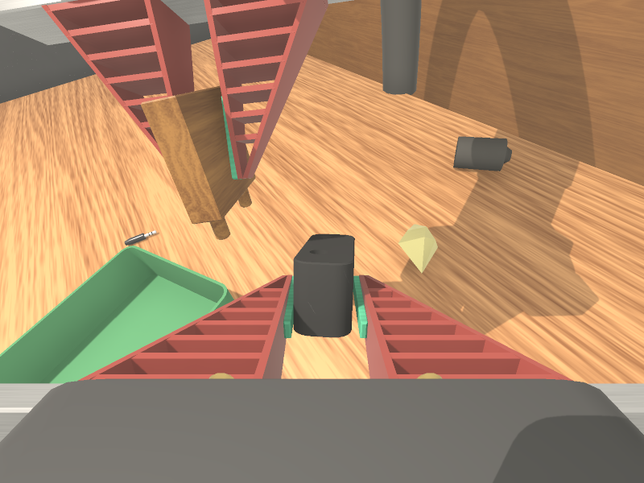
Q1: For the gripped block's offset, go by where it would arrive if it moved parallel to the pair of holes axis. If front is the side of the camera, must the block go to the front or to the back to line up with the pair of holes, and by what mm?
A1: To the front, 10.9 mm.
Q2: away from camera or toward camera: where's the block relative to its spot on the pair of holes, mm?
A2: away from camera, 10.9 mm
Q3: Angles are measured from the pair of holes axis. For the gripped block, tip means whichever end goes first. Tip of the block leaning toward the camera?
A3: No
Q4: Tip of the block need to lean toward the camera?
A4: Yes
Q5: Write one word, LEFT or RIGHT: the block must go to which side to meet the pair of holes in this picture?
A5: RIGHT
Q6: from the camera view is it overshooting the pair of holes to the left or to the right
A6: to the left
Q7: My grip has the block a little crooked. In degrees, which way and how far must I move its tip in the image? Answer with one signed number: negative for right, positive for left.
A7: 14.1°
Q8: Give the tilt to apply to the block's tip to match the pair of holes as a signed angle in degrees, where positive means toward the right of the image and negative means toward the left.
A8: -14.1°
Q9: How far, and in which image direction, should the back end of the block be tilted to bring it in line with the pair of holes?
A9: 14.1° to the right
